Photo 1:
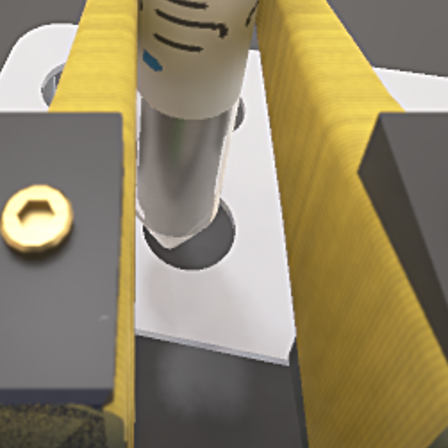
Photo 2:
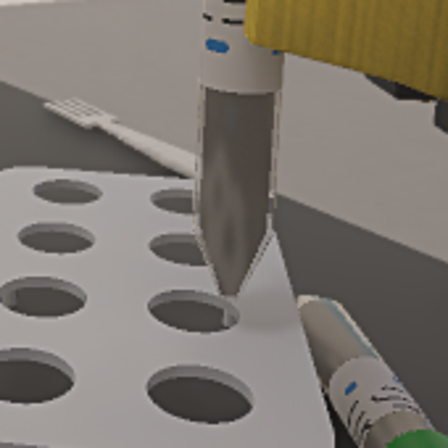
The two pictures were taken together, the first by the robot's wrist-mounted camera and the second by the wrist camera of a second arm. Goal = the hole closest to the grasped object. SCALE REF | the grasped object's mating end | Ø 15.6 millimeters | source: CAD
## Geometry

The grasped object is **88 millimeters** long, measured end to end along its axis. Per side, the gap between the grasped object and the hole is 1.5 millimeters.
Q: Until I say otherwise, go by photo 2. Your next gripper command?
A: Shift the grasped object 6.7 mm left and 2.6 mm away from the camera. Then guide it straight in.
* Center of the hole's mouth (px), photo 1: (188, 225)
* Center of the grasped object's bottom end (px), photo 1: (169, 238)
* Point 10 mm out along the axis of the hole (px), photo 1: (192, 196)
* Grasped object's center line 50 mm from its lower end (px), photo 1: (191, 46)
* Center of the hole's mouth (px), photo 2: (193, 310)
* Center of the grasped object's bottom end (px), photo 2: (228, 297)
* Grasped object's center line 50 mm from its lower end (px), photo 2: (242, 51)
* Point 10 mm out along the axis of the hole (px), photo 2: (196, 264)
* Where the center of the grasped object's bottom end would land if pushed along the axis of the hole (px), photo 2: (226, 320)
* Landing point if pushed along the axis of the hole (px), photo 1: (168, 252)
